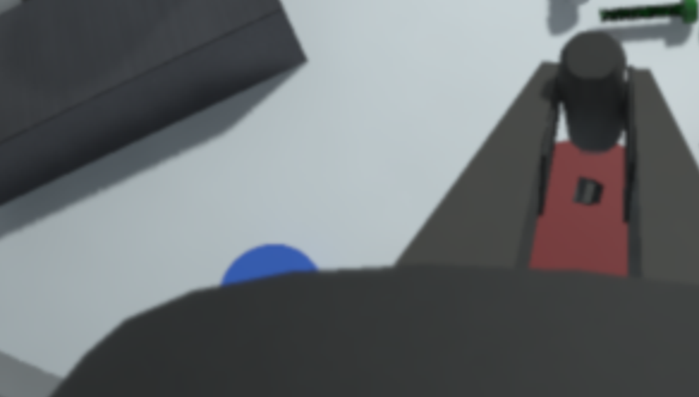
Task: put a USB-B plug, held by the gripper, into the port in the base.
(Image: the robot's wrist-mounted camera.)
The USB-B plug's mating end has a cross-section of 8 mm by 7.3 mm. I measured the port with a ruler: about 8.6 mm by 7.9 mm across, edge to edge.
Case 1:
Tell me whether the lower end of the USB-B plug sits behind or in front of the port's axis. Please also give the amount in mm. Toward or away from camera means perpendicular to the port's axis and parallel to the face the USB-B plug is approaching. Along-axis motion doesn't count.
4 mm in front
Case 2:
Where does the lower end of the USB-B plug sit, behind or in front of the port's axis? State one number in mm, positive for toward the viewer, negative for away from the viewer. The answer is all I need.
+4
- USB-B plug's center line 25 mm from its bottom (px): (594, 104)
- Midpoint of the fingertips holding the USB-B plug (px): (594, 88)
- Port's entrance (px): (588, 191)
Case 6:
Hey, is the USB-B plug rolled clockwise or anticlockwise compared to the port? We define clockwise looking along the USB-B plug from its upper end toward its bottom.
Anticlockwise
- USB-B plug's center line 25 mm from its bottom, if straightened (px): (600, 83)
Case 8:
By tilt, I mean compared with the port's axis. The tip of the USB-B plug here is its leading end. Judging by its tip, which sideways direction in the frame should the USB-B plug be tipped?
Left
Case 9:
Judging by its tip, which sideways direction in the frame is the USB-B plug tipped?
Right
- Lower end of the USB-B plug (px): (596, 139)
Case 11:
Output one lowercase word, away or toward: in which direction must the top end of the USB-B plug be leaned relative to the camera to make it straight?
away
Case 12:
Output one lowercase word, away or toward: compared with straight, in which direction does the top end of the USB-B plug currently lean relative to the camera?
toward
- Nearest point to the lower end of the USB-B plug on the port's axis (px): (593, 123)
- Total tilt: 12°
